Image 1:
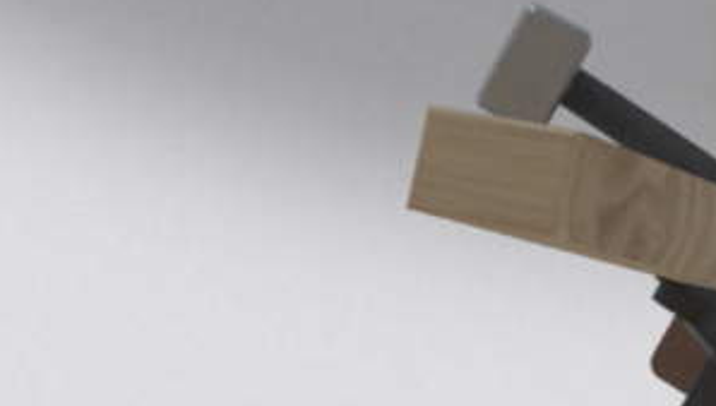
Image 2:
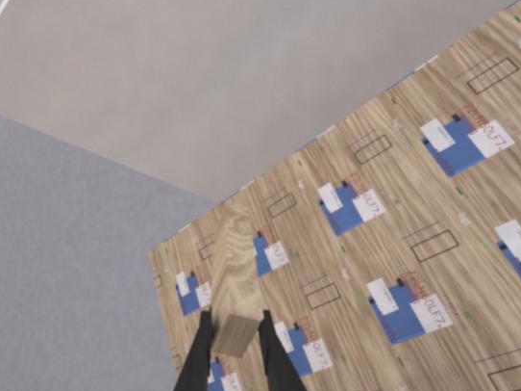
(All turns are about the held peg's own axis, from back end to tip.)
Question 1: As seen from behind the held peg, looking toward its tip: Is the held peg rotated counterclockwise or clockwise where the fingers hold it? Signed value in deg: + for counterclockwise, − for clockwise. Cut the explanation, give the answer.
-19

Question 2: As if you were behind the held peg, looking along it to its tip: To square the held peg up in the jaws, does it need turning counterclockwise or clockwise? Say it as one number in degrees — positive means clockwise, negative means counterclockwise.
-19
